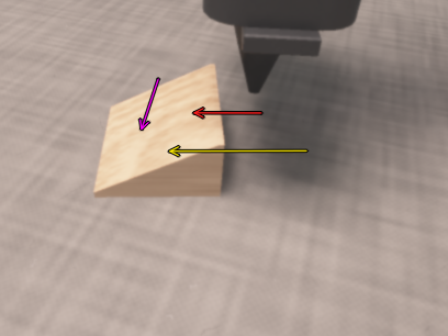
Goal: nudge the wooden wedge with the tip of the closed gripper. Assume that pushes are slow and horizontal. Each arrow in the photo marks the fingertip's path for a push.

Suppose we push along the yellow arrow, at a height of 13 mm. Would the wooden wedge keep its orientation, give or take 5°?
No
